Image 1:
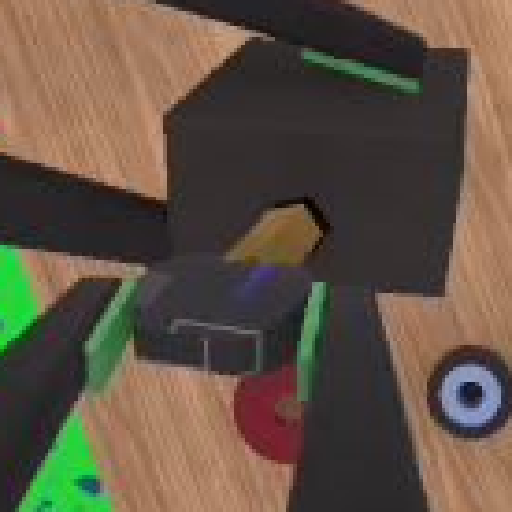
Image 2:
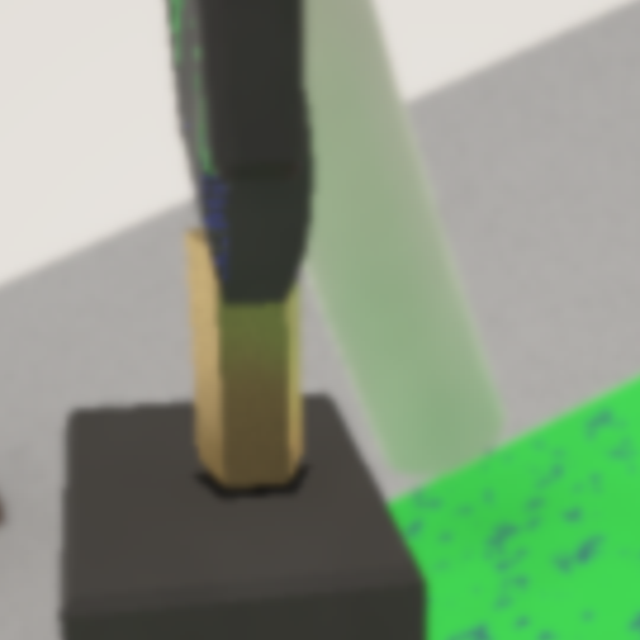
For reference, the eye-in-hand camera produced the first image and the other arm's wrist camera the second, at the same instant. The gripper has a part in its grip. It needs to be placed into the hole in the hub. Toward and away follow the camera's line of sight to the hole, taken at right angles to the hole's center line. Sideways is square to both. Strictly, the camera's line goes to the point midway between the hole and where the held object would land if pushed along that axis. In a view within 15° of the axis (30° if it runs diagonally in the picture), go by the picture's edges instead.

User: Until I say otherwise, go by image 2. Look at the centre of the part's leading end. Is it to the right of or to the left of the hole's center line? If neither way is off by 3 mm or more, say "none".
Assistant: none

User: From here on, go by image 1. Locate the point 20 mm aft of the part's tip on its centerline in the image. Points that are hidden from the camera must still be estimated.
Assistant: [244, 286]

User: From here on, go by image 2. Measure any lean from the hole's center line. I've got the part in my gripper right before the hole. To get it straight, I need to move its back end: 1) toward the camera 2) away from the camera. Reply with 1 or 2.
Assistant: 2

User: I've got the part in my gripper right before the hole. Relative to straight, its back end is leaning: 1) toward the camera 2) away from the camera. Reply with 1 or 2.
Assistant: 1

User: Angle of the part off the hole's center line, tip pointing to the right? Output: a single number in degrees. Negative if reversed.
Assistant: -1

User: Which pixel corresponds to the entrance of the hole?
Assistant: [254, 477]

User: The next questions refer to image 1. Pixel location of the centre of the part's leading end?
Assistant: [294, 229]

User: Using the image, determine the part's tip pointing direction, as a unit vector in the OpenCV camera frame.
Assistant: [0.25, -0.36, 0.90]

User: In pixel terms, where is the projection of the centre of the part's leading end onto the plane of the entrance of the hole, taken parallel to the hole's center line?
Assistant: [296, 225]

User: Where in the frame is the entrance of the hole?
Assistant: [298, 226]

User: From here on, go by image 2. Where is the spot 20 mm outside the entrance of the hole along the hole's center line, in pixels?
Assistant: [241, 233]

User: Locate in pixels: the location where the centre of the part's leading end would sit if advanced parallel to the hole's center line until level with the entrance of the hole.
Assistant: [253, 478]

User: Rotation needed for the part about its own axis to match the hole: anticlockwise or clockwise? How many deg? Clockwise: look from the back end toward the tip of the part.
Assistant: 0 degrees

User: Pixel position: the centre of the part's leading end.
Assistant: [252, 464]
